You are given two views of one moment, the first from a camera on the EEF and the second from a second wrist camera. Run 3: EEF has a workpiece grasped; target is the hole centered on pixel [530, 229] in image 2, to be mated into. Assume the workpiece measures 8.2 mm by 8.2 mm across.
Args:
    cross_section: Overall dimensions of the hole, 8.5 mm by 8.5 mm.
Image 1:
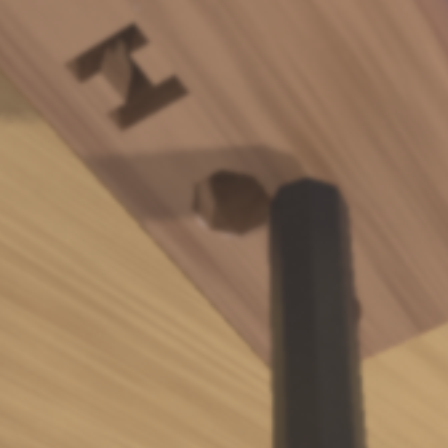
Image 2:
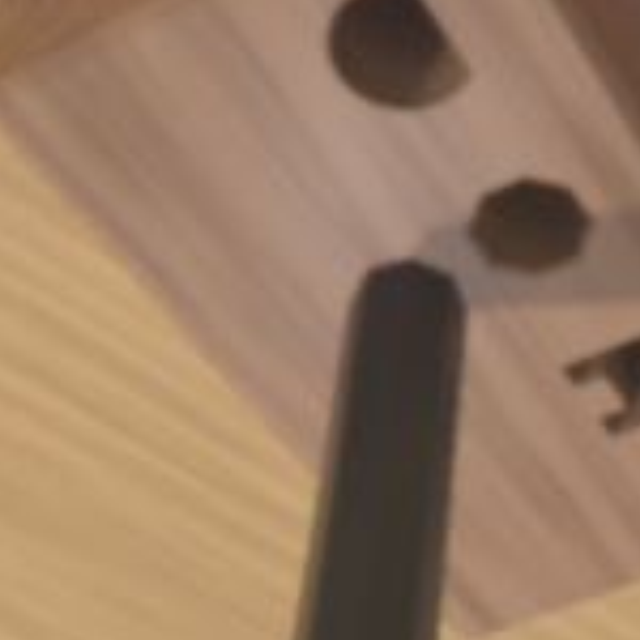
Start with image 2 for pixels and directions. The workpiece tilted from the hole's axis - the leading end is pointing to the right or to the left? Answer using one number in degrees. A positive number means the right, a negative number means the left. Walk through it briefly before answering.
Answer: Leading end at (408, 306)
30 mm back along its center line: (372, 585)
If it were straight, that would be at (398, 622)
The difference has a component of 24.5 px to the left
At about 15.75 px/mm, that's 24.5 / 15.75 = 1.6 mm
Its tail end leans asin(1.6 / 30) = 3° that way, so its leading end points to the right
Answer: 3
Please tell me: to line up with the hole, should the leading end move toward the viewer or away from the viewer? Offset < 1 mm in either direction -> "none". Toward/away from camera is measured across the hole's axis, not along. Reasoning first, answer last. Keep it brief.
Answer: Image 2: leading end at (408, 306), hole at (530, 229)
Image 1: leading end at (308, 207), hole at (231, 205)
Let g be the gap along the axis, d the offset away from image 2's camera, and s the offset to the right in image 2
s ≈ -9.1 mm
In image 2 it looks 5.3 mm out along the axis: 0.64 g + 0.77 d + 0.04 s = 5.3
In image 1 it looks -1.0 mm out along the axis: 0.6 g - 0.79 d + 0.16 s = -1.0
Solving: g = 5.0 mm, d = 3.2 mm
Answer: toward
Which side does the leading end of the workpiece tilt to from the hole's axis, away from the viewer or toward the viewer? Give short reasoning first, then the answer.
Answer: Leading end at (408, 306)
30 mm back along its center line: (372, 585)
If it were straight, that would be at (398, 622)
The difference has a component of 34.1 px toward the viewer
At about 10.01 px/mm, that's 34.1 / 10.01 = 3.4 mm
Its tail end leans asin(3.4 / 30) = 7° that way, so its leading end points away from the viewer
Answer: away
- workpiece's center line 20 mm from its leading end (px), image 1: (315, 347)
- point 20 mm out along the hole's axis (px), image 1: (218, 323)
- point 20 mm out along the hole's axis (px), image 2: (536, 420)
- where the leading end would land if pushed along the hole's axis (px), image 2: (410, 262)
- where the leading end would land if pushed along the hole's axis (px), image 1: (309, 180)
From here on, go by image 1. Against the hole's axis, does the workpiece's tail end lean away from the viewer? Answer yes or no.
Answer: yes
